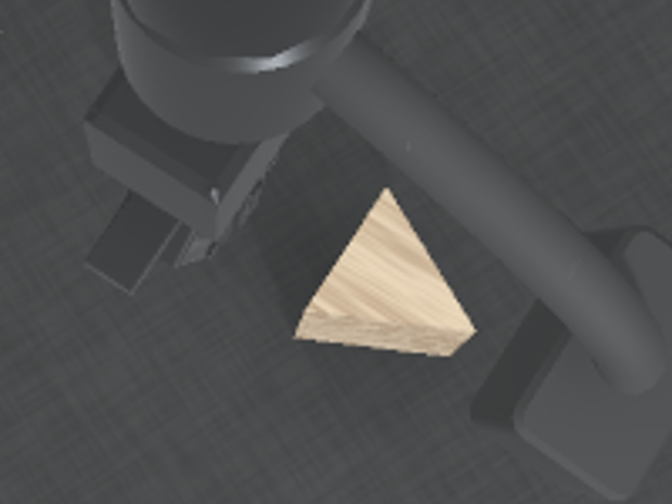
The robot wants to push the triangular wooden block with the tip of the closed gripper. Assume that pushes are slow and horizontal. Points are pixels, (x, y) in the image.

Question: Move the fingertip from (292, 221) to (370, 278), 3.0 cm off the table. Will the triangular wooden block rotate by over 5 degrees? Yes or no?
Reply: No
